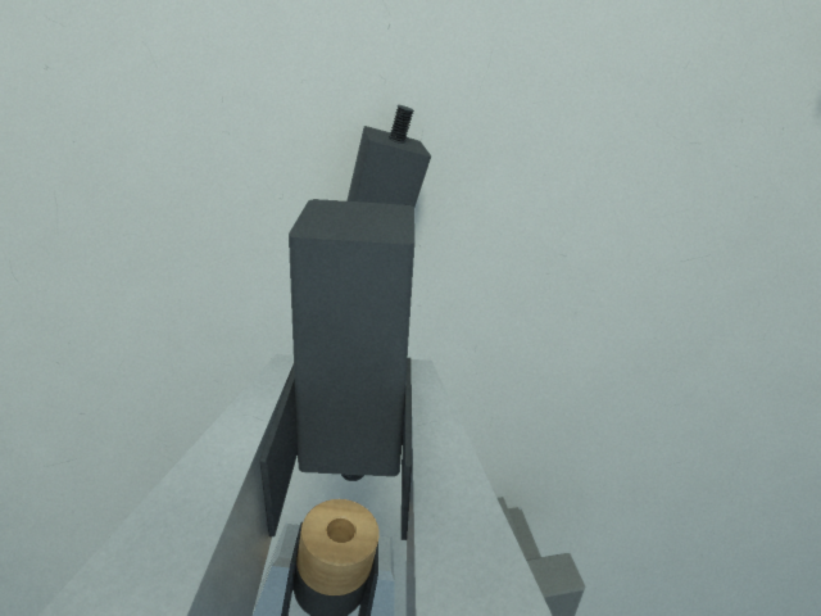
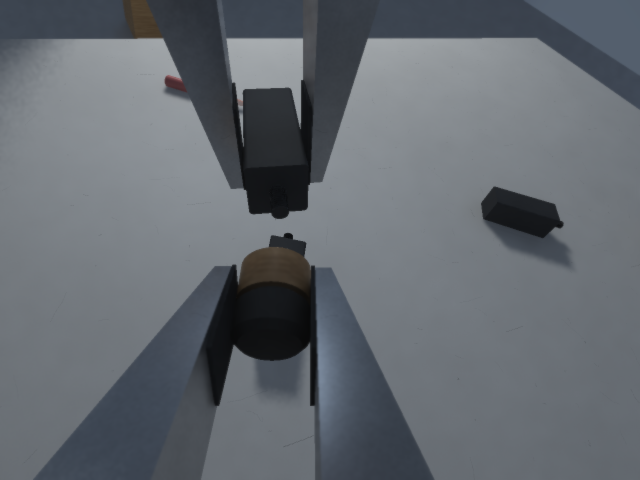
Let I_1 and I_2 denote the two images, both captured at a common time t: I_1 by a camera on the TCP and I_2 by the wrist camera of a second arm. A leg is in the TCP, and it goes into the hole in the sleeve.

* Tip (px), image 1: (353, 472)
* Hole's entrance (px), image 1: (341, 529)
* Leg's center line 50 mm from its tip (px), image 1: (356, 278)
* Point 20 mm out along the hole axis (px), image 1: (353, 471)
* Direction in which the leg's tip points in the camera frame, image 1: [-0.07, 0.87, 0.49]
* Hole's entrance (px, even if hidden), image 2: (276, 269)
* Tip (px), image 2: (280, 213)
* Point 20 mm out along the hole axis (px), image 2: (280, 220)
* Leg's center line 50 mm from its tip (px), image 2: (270, 125)
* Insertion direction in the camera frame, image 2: [0.01, 0.73, -0.68]
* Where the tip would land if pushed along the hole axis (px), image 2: (275, 265)
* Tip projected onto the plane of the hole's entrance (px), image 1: (340, 535)

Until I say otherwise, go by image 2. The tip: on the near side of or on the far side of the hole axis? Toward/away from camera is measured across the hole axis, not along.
Near side

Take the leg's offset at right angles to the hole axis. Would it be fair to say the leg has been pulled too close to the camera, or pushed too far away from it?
pulled

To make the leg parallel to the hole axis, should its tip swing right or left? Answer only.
Left

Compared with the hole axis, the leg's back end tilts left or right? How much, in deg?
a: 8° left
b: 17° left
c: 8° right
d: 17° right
a

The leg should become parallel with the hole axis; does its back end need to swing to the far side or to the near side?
Far side
